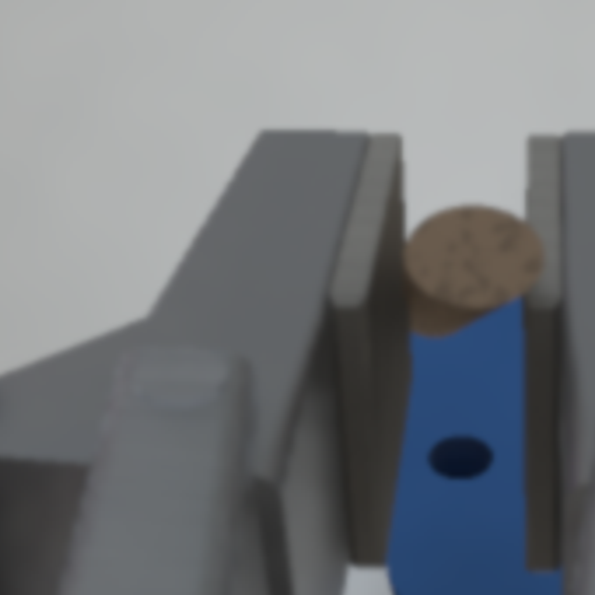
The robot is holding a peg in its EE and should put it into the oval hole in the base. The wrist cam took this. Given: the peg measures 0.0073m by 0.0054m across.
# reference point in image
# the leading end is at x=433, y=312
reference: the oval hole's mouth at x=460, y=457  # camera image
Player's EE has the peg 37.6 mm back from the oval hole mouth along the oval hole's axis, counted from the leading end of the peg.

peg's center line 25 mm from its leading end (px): x=440, y=302
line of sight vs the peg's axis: 3°
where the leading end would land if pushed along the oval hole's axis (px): x=452, y=461

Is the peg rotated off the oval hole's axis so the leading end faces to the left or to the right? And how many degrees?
2° left

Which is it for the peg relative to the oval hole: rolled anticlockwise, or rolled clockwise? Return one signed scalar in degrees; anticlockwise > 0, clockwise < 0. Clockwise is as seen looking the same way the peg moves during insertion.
-3

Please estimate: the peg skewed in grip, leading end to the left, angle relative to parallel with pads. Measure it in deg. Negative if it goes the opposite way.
6

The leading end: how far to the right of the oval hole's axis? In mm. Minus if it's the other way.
-1.1

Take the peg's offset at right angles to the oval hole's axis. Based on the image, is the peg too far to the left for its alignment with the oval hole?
Yes

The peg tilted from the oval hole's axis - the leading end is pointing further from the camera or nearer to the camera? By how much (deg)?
29° further

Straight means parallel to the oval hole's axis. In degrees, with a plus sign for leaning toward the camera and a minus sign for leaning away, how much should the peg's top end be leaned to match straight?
-29°
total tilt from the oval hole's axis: 29°
